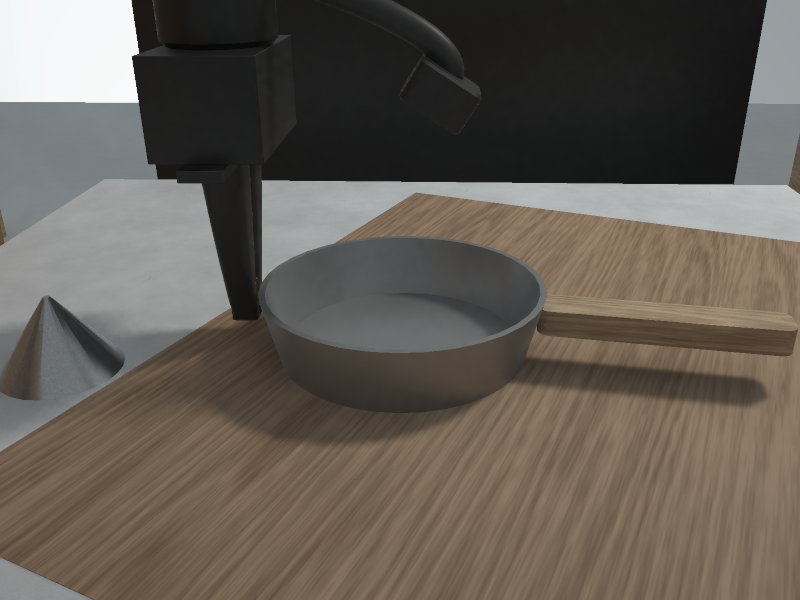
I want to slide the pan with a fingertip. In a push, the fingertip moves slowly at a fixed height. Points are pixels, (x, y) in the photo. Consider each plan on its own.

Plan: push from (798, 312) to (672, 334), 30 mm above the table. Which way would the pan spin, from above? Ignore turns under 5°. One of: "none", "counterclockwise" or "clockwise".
clockwise

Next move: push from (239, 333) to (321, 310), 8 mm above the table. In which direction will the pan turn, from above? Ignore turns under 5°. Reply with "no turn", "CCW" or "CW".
CW

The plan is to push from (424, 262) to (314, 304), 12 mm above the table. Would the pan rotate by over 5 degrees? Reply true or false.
true

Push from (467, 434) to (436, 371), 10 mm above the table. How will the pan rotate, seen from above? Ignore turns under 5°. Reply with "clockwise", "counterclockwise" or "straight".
straight

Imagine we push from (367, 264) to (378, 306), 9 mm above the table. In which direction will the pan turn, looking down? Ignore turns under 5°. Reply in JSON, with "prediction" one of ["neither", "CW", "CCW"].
{"prediction": "CCW"}

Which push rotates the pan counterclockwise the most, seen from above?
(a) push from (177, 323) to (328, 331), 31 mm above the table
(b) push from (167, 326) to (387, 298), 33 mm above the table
(a)

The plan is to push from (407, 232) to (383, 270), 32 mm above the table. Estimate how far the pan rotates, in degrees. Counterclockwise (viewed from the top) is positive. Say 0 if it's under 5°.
13

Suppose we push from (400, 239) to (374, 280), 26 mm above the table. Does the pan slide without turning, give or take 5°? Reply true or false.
false

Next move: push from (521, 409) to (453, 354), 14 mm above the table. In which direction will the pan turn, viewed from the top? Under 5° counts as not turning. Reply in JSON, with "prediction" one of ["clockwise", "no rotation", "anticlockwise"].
{"prediction": "no rotation"}
